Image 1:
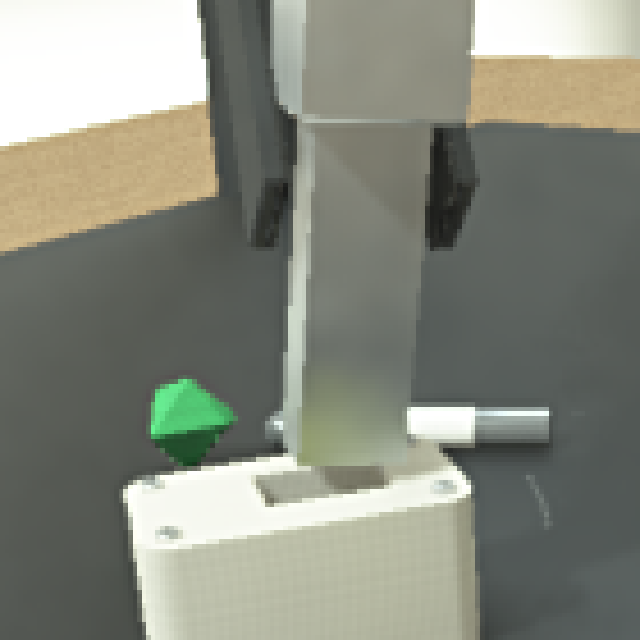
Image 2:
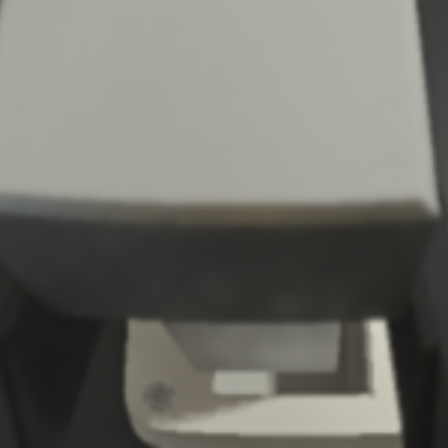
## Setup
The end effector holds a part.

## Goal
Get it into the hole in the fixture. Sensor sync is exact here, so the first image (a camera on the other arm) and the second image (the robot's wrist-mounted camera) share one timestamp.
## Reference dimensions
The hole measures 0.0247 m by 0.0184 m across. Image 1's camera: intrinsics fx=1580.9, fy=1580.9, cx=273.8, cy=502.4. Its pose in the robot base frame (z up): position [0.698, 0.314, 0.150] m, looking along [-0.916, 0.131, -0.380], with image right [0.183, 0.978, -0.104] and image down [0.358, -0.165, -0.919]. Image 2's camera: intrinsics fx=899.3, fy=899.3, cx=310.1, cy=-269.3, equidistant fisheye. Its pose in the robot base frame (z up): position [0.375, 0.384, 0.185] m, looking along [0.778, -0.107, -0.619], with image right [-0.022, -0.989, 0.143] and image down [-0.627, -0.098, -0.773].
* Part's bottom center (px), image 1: (343, 452)
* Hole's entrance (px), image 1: (320, 479)
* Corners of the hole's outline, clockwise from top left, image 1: (252, 473), (369, 454), (391, 485), (268, 505)
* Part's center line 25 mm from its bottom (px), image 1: (350, 330)
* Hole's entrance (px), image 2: (291, 342)
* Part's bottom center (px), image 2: (265, 327)
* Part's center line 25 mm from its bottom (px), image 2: (255, 287)
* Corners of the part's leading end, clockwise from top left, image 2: (198, 282), (332, 282), (336, 371), (195, 371)
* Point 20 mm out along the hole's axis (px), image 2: (309, 314)
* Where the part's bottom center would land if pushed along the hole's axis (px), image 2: (262, 334)
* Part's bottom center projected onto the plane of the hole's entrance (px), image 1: (345, 477)
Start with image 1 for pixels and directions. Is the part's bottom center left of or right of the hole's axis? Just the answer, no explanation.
Right
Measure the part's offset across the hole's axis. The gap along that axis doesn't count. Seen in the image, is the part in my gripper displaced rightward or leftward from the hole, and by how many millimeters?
Rightward, 5 mm
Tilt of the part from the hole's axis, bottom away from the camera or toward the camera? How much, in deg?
2° toward
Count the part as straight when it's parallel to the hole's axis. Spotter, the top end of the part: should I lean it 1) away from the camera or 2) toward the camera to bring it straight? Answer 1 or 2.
2
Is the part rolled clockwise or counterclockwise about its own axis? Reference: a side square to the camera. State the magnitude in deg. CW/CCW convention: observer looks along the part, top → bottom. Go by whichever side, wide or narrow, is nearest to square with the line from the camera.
14° counterclockwise
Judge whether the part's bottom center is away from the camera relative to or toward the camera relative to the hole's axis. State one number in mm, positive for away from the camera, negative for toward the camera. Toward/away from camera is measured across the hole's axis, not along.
0
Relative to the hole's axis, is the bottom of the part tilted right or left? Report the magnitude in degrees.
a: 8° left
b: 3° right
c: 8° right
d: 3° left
a
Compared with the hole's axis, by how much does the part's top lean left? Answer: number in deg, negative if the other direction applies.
-8
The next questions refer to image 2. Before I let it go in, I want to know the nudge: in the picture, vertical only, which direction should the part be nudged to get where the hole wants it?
Down
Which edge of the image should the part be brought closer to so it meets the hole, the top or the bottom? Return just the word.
bottom
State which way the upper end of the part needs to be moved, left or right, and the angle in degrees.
Right, 9 degrees
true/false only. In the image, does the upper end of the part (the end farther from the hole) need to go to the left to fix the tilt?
false
